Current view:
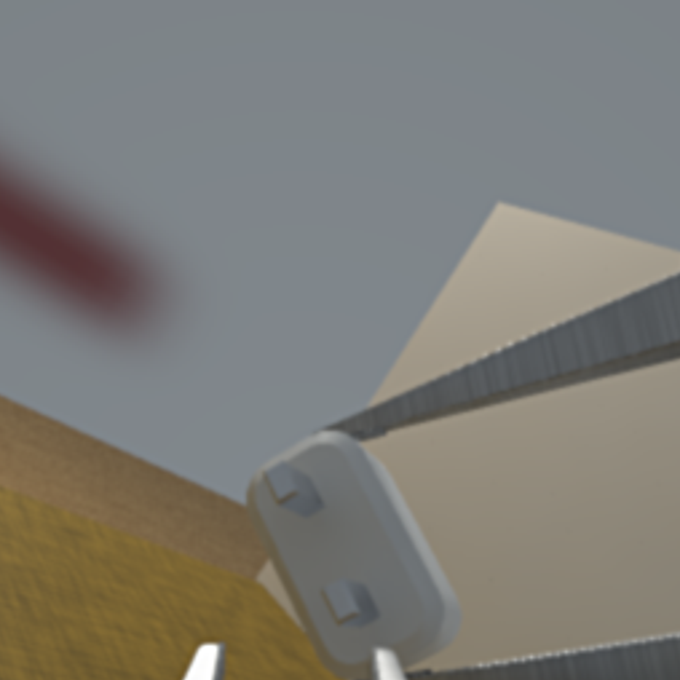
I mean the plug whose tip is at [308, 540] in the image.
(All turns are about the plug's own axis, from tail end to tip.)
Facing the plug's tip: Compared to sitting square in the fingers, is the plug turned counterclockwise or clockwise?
Counterclockwise
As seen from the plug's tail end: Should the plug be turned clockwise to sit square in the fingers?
No
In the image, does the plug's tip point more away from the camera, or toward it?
Toward
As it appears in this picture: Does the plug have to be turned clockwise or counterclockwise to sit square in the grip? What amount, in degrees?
Clockwise, 18 deg
